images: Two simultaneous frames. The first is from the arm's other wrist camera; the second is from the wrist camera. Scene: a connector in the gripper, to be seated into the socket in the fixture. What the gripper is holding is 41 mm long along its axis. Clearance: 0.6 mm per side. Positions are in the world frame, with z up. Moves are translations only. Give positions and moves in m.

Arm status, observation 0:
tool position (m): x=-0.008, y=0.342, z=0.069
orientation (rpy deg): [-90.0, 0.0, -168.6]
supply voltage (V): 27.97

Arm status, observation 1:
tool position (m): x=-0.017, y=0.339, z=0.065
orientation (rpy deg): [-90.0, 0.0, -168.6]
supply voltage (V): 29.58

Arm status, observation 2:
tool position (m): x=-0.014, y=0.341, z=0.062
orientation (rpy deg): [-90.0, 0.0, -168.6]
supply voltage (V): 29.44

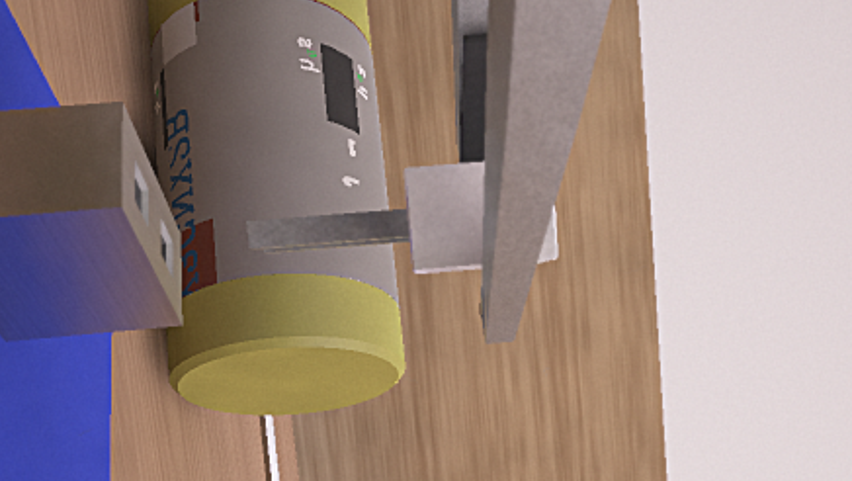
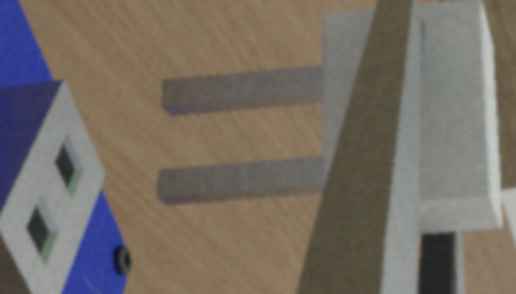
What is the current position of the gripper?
x=-0.014, y=0.341, z=0.062
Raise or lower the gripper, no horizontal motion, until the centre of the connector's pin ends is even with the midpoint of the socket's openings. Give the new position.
x=-0.014, y=0.341, z=0.049
